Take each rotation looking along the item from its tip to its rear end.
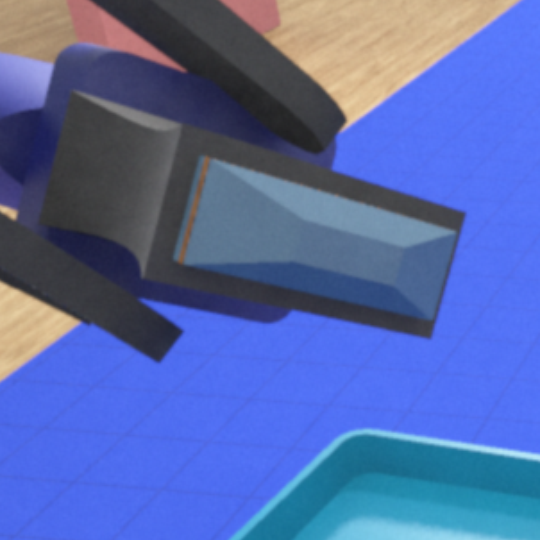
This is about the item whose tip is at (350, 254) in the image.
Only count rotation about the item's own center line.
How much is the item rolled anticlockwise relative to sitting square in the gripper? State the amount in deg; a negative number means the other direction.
+23

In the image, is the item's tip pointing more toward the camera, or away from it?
toward
